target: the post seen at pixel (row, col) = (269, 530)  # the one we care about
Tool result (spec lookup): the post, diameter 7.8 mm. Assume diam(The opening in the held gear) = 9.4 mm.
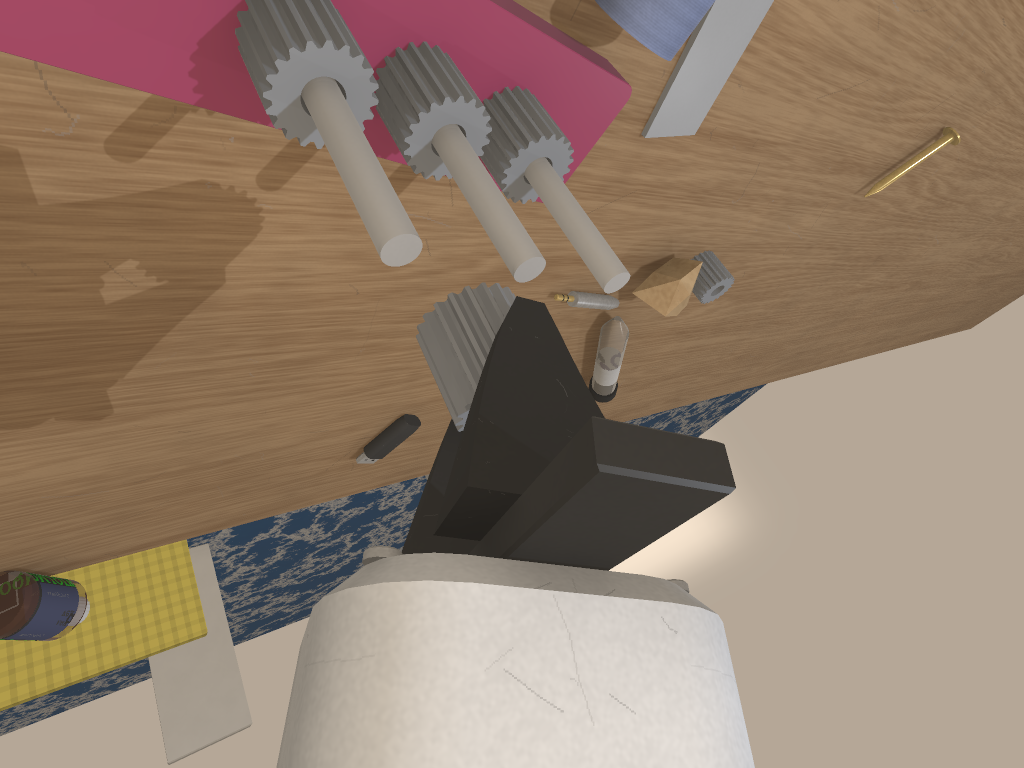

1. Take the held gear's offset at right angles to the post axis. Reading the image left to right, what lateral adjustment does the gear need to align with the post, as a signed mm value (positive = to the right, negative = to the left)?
+17 mm
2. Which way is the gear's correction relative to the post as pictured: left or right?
Right
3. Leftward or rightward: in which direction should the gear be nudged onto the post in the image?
Rightward
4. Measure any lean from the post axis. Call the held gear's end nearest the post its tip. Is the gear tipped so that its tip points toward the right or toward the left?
Its tip points toward the right.
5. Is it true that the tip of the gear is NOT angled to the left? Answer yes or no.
yes
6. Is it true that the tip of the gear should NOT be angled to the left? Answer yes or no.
no
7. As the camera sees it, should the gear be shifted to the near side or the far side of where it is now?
the near side
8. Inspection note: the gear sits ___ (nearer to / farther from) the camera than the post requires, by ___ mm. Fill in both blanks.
Farther from, 2 mm
